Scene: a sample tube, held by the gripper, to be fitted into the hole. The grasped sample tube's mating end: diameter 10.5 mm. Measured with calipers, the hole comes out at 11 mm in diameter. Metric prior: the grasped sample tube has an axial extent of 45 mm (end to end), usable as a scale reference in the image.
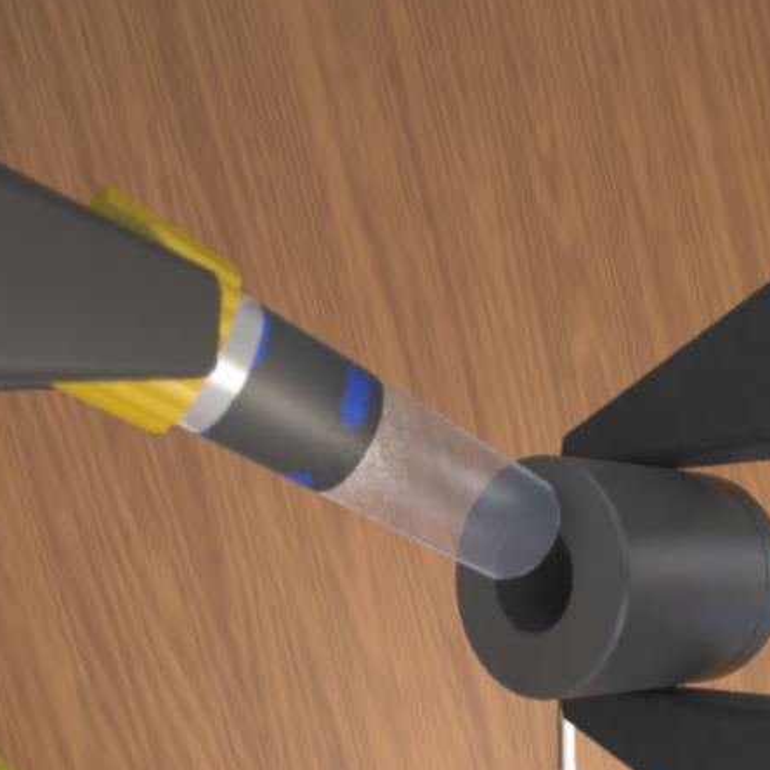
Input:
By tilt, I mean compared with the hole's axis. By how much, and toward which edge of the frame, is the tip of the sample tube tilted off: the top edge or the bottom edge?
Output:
19.5° toward the bottom edge
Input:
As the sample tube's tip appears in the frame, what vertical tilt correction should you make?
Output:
Tip tilted up
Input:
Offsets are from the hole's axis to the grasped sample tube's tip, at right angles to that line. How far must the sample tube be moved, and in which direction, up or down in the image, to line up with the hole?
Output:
4.5 mm down
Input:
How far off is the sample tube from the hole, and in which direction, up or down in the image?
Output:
4.5 mm up
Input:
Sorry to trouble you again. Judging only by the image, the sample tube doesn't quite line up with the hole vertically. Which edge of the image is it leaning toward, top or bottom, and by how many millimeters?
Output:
Top, 4.5 mm
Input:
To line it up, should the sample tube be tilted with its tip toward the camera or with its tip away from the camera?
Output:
Tilt it 2.7° with its tip toward the camera.
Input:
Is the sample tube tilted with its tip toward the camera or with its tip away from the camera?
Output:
It's tilted 2.7° with its tip away from the camera.
